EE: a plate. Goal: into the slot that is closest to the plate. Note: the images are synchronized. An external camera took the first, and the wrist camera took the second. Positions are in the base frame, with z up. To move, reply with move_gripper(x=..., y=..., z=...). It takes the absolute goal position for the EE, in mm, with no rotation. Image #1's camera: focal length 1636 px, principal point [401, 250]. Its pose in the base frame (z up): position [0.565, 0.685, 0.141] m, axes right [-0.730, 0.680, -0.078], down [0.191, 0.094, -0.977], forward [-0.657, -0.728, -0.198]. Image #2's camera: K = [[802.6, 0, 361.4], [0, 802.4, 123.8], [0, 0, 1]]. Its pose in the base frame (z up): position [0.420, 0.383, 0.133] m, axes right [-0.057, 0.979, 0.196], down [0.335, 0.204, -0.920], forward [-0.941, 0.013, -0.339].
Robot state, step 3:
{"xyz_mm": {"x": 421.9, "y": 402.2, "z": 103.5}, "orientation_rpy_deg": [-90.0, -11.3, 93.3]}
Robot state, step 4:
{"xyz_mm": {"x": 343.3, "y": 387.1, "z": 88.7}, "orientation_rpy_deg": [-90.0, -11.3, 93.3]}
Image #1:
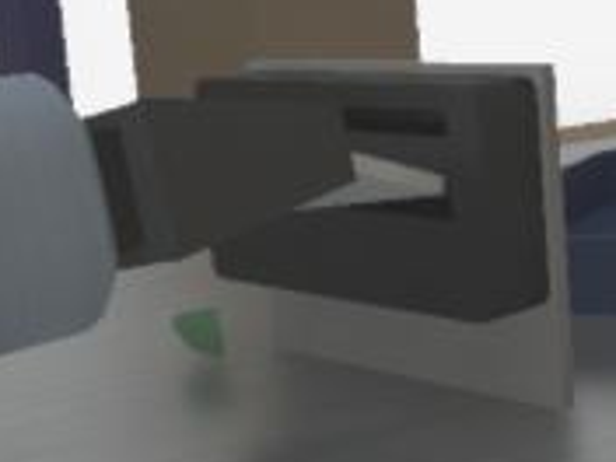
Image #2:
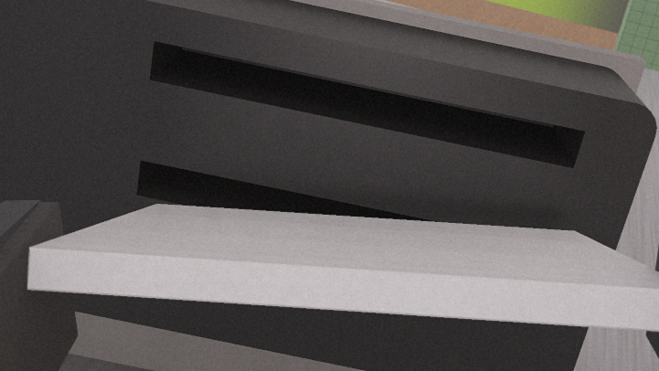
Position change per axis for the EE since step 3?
{"x": -78.6, "y": -15.1, "z": -14.8}
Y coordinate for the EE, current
387.1
